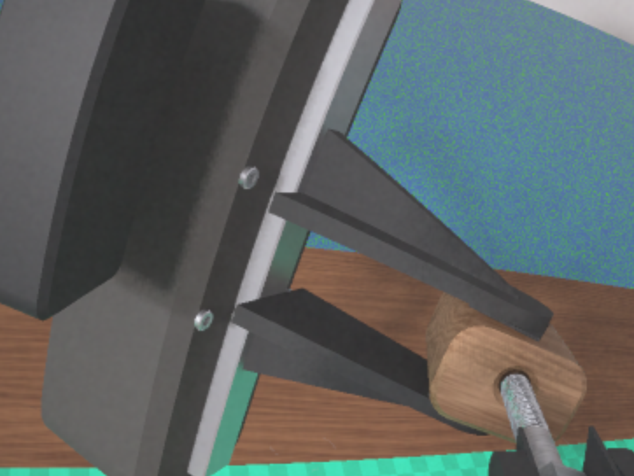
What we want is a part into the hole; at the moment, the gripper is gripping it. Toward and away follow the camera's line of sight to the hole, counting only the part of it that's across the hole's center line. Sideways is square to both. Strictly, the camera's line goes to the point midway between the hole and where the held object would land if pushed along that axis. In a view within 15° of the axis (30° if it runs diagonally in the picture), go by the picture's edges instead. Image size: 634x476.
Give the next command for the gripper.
It's lined up and straight, so push it straight in.
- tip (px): [515, 387]
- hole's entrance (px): [515, 387]
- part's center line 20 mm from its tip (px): [533, 436]
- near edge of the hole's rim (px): [510, 373]
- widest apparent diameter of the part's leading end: 30 px
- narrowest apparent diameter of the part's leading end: 26 px
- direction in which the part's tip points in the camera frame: [0.01, -0.37, 0.93]
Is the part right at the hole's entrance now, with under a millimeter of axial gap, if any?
yes
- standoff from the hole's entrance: 0 mm
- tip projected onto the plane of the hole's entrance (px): [514, 386]
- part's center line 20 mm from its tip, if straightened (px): [533, 436]
